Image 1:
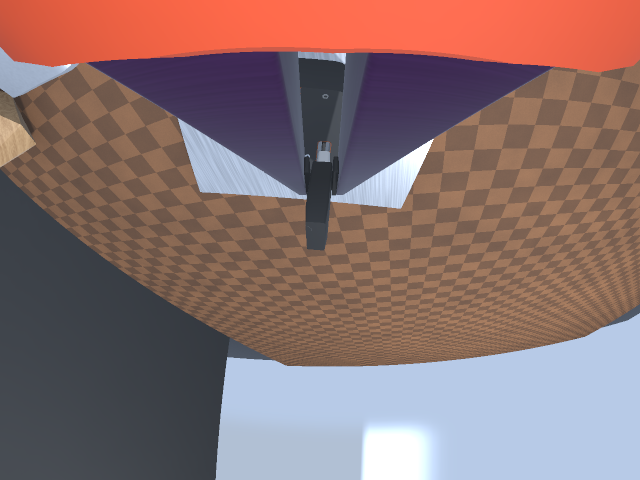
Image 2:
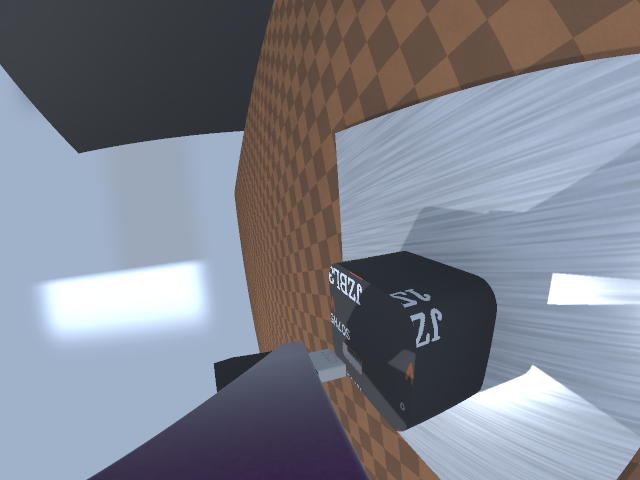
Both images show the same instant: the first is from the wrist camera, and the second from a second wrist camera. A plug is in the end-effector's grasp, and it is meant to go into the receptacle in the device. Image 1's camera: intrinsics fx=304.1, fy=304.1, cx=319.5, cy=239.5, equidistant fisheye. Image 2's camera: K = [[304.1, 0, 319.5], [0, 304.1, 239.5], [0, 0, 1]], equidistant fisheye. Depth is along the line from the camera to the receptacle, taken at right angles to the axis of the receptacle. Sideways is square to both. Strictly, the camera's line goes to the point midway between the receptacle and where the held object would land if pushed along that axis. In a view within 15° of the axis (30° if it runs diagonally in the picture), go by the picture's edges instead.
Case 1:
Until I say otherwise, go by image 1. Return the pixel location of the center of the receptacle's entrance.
(323, 153)

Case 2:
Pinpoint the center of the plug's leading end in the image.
(324, 162)

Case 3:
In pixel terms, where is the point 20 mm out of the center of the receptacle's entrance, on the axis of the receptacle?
(321, 188)

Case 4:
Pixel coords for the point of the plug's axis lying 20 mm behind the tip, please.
(320, 198)

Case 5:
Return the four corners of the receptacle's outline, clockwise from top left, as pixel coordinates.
(318, 141), (331, 142), (327, 165), (316, 164)

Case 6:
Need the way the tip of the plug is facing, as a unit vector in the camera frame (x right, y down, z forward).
[0.09, -0.83, 0.54]

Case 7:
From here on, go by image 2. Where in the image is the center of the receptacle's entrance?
(351, 357)

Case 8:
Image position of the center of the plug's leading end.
(337, 361)

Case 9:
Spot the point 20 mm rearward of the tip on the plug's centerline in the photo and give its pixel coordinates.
(275, 375)

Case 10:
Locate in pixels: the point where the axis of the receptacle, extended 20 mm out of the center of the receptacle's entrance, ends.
(290, 373)

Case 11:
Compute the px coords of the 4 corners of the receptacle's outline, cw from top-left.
(342, 341), (361, 361), (361, 375), (343, 353)

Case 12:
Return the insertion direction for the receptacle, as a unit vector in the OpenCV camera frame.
[0.94, -0.13, 0.33]

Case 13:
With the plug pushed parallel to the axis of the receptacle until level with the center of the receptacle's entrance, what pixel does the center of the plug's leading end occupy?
(350, 358)

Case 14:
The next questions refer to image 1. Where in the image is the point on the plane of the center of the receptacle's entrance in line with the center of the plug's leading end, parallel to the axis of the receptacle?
(324, 155)

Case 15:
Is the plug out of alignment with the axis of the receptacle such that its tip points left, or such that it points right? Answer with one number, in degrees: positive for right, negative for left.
3

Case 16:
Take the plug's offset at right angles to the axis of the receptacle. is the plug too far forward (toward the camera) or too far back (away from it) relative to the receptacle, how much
too far back, 1 mm

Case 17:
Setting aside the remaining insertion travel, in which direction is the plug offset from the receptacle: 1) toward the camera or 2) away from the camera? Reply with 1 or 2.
2

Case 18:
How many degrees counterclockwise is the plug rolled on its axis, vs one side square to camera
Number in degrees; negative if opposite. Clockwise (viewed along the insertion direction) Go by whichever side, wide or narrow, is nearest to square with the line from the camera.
4
